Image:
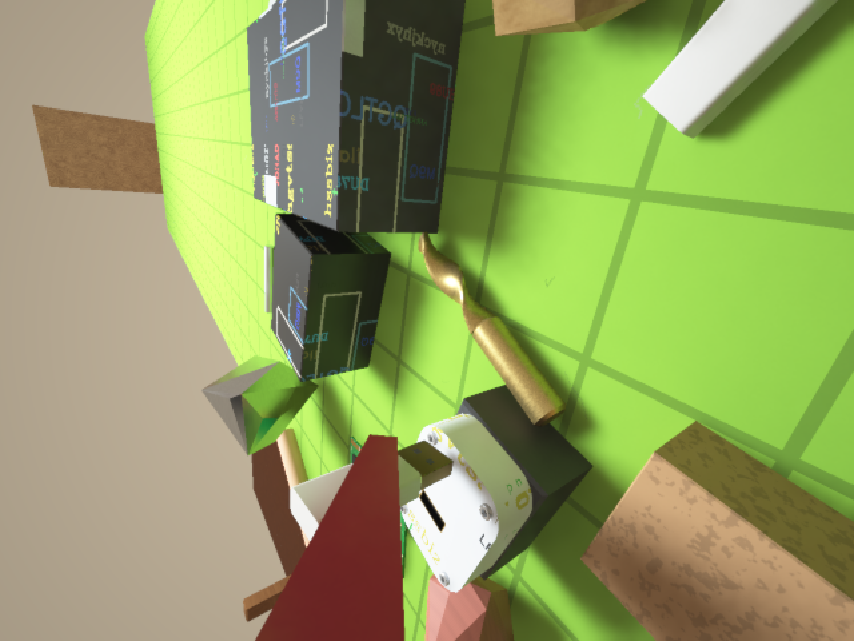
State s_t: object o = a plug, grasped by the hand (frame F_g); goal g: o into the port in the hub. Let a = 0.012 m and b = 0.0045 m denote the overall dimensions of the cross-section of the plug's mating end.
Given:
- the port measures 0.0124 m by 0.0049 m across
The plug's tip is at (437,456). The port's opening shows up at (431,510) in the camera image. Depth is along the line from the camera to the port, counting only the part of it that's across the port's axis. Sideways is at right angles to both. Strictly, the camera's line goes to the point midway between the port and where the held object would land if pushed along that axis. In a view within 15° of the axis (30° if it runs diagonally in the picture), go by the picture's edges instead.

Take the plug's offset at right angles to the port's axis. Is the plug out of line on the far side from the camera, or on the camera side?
On the camera side, 22.2 mm.
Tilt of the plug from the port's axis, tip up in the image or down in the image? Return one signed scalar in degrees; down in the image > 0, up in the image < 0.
-1
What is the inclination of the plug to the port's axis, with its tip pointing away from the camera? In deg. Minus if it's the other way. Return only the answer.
5
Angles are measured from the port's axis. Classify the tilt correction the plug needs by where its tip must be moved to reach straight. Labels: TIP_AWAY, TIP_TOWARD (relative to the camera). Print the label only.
TIP_TOWARD
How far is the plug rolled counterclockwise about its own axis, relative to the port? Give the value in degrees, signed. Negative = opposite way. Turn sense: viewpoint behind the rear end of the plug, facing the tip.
19
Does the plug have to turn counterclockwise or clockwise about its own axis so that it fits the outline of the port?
Clockwise
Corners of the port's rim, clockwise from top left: (423,489), (445,524), (440,532), (419,498)
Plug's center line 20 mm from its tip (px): (378,483)
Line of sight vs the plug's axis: 52 degrees
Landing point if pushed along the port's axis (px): (449,451)
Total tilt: 5 degrees
